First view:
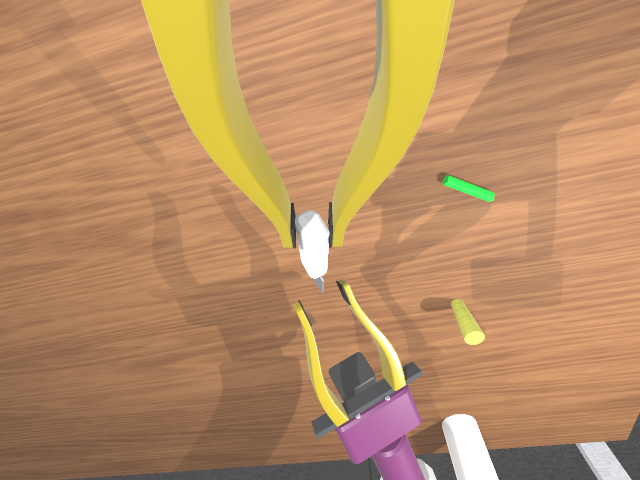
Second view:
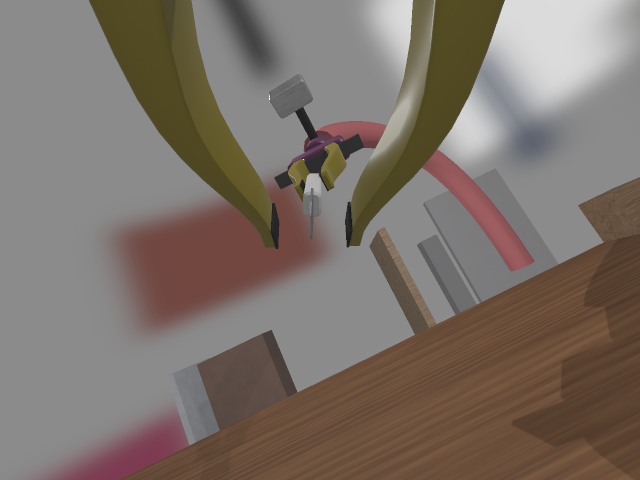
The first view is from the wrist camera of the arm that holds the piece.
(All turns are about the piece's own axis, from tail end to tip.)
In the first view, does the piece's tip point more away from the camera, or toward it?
Away
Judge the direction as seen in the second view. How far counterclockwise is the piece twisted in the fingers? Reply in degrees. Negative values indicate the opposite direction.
-27
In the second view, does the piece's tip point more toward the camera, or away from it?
Toward
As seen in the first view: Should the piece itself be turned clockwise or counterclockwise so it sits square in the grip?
Clockwise
